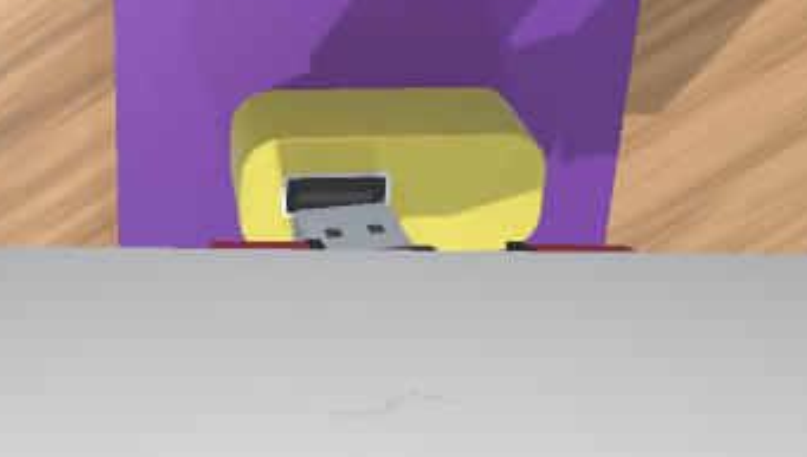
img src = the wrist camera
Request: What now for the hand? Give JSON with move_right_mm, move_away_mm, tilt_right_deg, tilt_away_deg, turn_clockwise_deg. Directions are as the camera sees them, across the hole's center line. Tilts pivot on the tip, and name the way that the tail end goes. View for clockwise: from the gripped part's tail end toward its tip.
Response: {"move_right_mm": 0.6, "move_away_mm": -2.0, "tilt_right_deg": -7, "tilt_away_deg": -3, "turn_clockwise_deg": 0}

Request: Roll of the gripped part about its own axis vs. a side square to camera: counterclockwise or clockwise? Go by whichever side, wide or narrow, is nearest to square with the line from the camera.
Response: Clockwise

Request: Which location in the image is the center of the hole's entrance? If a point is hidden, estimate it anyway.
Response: (336, 194)

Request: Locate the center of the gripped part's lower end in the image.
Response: (339, 220)

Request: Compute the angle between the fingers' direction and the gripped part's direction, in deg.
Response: 25°

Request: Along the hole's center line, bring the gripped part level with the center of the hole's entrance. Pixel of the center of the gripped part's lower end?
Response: (335, 209)
